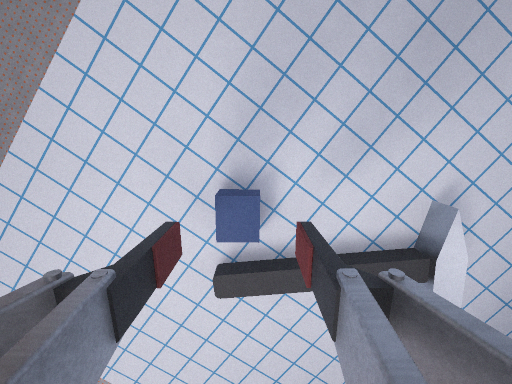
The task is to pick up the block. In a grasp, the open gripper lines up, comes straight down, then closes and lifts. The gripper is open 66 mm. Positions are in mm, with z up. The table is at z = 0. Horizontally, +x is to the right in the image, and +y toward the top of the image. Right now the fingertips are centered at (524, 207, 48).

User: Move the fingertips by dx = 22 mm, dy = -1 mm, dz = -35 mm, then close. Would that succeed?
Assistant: No

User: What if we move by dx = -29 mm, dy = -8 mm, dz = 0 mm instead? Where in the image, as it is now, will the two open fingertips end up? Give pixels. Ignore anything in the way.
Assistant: (132, 251) and (245, 250)

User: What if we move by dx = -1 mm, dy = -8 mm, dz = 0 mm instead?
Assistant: (180, 251) and (293, 250)
